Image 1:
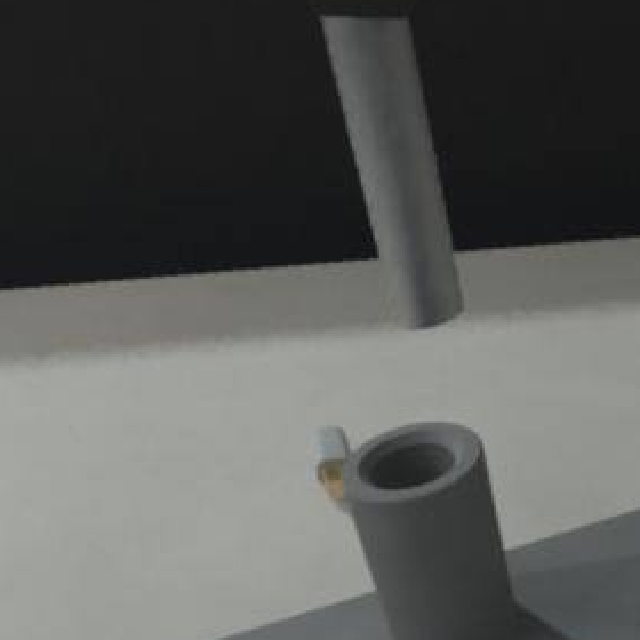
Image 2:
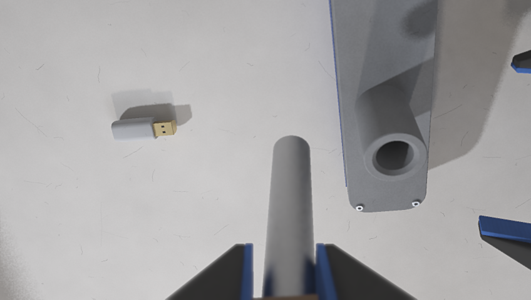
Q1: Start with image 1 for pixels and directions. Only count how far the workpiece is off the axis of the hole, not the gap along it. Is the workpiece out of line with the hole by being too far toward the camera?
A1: No
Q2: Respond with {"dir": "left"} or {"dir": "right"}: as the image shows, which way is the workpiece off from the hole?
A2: {"dir": "right"}
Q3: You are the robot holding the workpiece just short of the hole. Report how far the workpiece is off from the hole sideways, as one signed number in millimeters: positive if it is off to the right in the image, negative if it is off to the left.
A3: +9.6 mm
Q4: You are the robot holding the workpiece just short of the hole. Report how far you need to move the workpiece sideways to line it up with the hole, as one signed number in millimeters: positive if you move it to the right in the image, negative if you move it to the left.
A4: -9.6 mm
